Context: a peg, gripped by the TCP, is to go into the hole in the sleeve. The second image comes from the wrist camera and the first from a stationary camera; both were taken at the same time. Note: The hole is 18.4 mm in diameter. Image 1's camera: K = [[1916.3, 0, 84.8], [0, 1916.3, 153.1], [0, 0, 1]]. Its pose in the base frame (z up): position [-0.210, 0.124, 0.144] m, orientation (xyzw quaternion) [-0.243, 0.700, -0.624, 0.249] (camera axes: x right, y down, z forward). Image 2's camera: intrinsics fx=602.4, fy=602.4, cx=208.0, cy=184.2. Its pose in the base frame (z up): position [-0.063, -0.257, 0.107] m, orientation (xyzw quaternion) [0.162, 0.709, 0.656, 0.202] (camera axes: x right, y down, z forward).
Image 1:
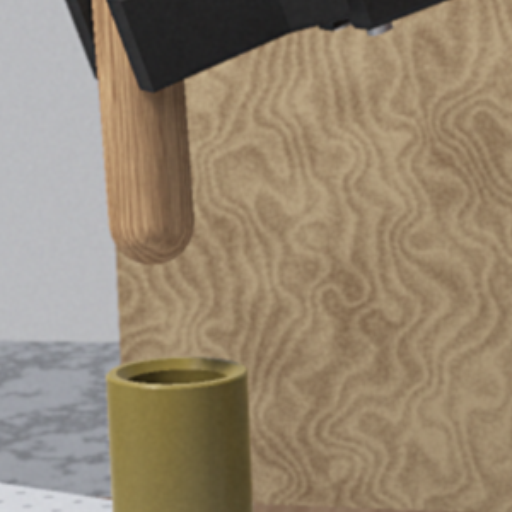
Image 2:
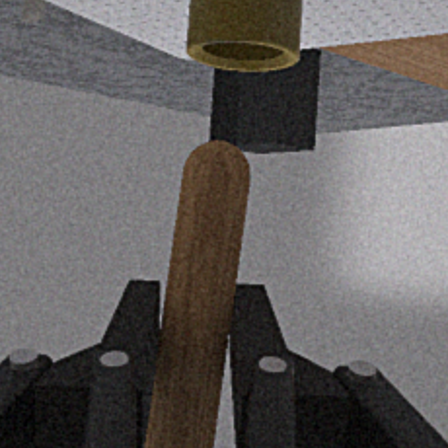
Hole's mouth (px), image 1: (176, 370)
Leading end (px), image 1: (154, 264)
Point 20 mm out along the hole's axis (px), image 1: (172, 259)
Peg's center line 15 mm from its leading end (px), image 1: (148, 180)
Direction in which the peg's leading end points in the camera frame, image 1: [0.07, 1.00, 0.04]
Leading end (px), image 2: (221, 141)
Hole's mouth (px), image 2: (242, 57)
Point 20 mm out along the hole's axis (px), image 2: (235, 146)
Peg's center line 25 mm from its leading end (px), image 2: (205, 252)
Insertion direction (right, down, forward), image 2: [0.07, -1.00, 0.06]
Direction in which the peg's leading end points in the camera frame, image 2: [0.14, -0.99, 0.05]
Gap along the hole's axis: 19.0 mm
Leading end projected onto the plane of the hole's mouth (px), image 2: (227, 58)
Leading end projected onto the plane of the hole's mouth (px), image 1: (159, 368)
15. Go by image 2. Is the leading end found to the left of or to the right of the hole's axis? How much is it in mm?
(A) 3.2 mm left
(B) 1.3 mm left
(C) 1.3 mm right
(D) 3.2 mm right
A
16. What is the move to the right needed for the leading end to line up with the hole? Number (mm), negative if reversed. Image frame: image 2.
3.2
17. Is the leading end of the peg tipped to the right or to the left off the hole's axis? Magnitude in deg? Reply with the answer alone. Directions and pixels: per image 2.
4° right
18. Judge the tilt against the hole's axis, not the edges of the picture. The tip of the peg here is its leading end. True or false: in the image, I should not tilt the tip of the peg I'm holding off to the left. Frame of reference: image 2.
False
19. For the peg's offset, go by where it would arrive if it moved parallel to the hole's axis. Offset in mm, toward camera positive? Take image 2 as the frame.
-2.1 mm
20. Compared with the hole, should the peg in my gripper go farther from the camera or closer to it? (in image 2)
It should go closer to the camera.
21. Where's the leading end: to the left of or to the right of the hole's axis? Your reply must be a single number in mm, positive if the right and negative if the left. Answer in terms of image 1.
-3.2
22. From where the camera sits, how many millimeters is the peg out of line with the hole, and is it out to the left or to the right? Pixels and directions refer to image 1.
3.2 mm, to the left
